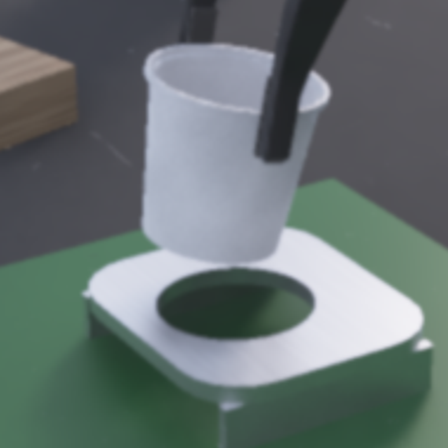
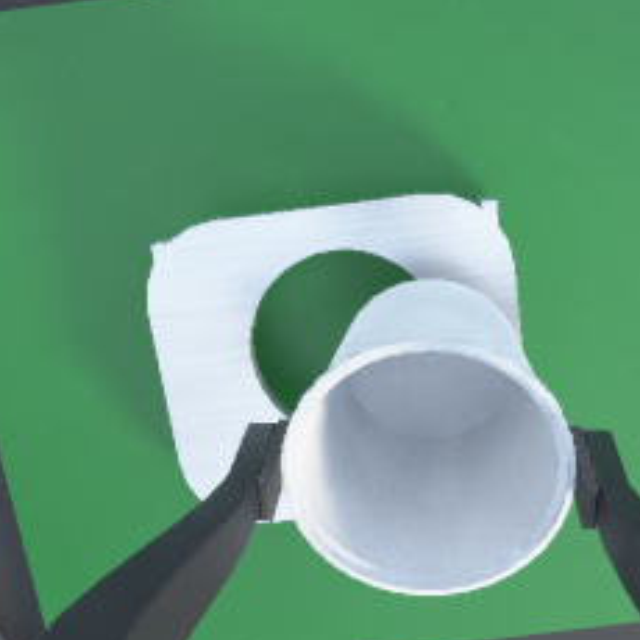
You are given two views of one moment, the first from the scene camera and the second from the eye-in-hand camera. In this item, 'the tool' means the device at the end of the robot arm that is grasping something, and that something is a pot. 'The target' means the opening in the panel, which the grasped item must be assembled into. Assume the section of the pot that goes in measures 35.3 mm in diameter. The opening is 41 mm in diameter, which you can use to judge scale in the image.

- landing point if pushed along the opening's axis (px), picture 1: [211, 274]
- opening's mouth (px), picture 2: [346, 346]
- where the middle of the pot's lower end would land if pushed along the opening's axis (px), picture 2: [428, 349]
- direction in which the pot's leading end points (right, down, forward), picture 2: [0.02, -0.44, 0.90]
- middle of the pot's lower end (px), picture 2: [430, 363]
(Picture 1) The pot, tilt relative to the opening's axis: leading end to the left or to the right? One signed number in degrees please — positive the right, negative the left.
-10
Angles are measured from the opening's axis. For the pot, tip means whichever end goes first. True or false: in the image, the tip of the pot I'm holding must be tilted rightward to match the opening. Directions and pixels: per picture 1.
True
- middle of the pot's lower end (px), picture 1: [210, 234]
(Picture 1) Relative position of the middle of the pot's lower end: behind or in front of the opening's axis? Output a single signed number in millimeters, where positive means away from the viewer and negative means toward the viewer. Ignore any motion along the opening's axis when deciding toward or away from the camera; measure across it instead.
16
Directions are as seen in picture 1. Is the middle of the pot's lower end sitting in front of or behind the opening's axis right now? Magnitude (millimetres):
behind, 16 mm
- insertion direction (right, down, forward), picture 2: [-0.02, -0.27, 0.96]
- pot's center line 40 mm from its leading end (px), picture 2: [428, 465]
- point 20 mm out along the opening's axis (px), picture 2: [341, 370]
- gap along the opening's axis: 11 mm
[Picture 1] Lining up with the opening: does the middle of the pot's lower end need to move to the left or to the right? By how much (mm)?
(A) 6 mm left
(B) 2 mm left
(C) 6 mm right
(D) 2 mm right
C
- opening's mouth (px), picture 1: [235, 302]
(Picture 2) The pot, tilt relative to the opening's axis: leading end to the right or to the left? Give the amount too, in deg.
right, 2°
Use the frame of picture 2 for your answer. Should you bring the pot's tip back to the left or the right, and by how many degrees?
The left, 2°
